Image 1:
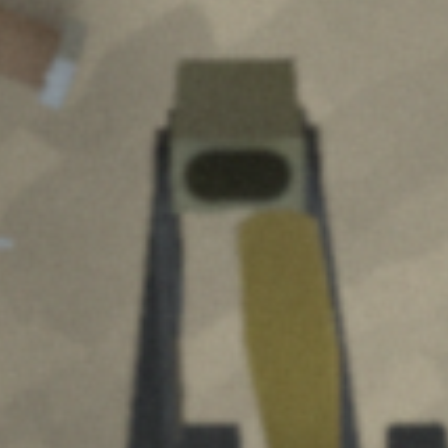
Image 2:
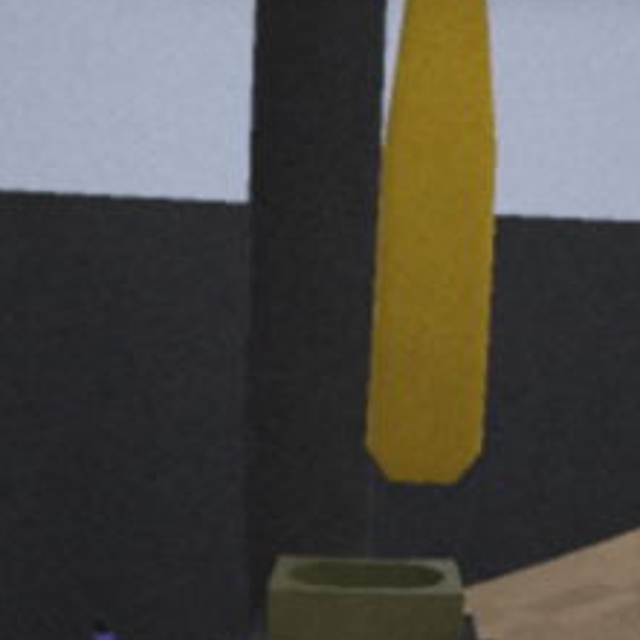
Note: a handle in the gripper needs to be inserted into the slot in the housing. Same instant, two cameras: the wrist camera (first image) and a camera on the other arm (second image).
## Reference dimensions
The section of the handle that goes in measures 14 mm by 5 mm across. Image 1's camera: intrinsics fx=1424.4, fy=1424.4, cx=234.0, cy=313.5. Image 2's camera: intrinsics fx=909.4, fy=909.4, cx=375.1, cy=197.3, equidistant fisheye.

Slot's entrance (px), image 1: (237, 176)
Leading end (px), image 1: (275, 217)
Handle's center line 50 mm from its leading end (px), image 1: (296, 390)
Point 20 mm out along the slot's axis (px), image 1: (238, 230)
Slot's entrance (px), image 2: (366, 574)
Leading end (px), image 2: (421, 479)
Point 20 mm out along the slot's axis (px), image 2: (370, 420)
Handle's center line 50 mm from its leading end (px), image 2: (443, 74)
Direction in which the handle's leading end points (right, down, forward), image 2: [-0.06, 0.99, -0.09]
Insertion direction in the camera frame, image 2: [-0.03, 0.99, -0.11]
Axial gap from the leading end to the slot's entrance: 13.0 mm
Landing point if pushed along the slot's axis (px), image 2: (418, 579)
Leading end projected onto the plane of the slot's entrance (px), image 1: (273, 183)
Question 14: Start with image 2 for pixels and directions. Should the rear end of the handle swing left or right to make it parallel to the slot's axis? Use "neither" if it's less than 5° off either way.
neither
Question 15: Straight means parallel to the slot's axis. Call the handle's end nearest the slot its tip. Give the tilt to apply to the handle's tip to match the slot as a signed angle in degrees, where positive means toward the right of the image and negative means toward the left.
+2°
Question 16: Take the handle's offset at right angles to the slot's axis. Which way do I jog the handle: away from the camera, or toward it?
away
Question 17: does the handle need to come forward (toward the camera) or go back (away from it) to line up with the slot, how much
back, 1.4 mm
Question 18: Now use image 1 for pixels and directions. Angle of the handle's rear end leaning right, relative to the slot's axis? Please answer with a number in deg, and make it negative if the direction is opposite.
2
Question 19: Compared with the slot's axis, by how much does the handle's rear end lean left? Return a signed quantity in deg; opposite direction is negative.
-2
